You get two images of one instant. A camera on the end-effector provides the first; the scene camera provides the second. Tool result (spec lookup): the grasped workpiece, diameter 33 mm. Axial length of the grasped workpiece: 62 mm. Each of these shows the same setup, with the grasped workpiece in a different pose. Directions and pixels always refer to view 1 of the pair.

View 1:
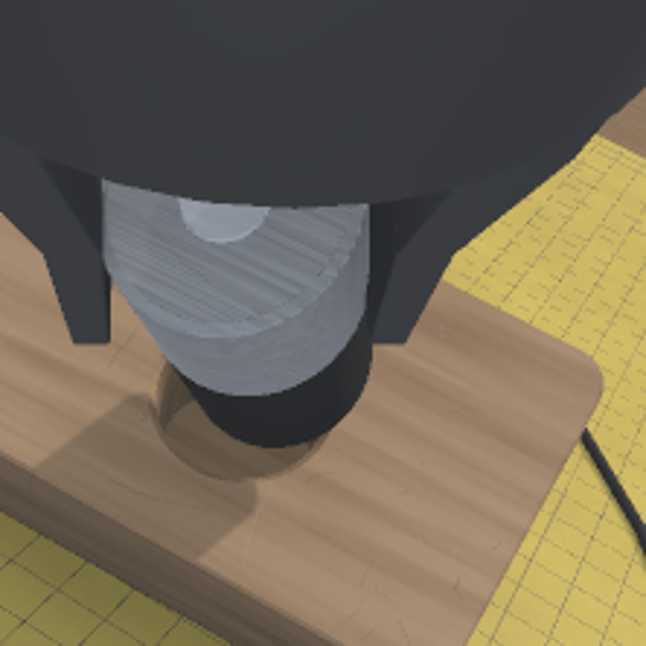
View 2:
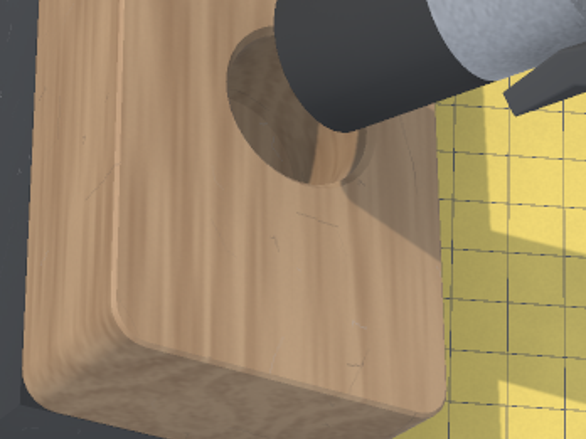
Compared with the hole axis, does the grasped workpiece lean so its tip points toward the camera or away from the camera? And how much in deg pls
15° away
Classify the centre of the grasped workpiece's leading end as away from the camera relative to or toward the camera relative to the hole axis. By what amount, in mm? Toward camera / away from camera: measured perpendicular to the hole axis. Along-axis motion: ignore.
1.4 mm away

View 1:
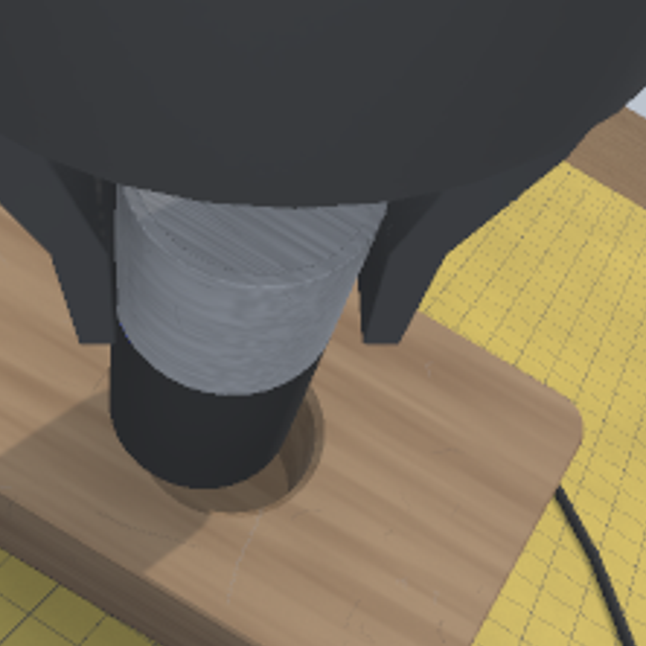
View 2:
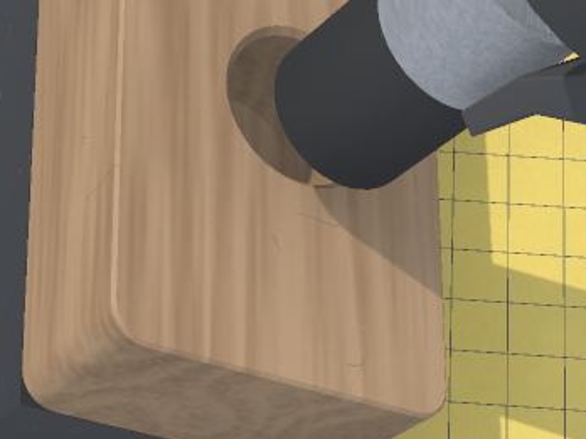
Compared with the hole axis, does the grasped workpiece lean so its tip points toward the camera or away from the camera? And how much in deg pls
0°
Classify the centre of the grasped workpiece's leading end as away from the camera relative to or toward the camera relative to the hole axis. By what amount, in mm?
1.8 mm toward

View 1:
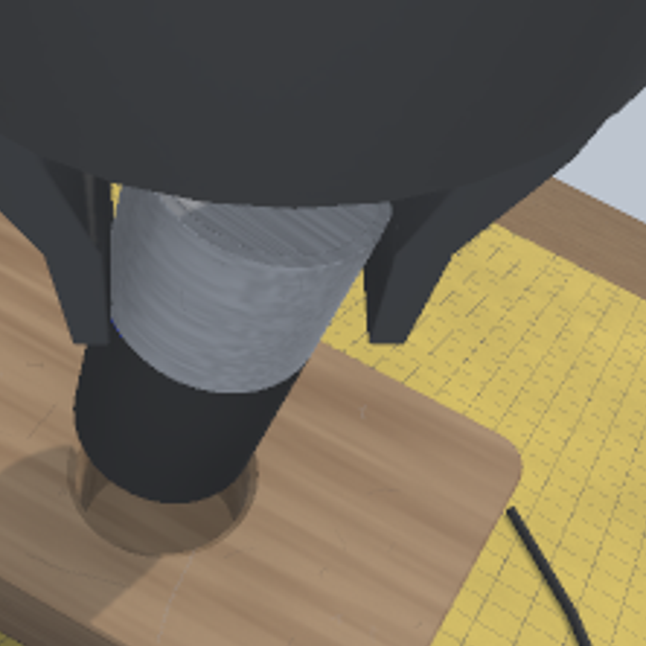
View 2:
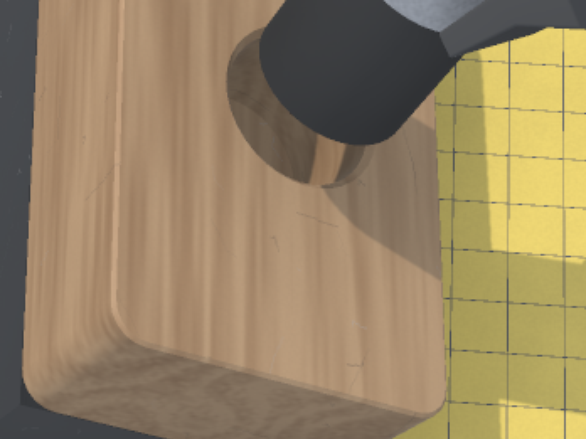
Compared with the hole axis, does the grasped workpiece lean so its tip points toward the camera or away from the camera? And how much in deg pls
0°
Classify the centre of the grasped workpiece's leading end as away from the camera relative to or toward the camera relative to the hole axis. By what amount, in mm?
2.3 mm away
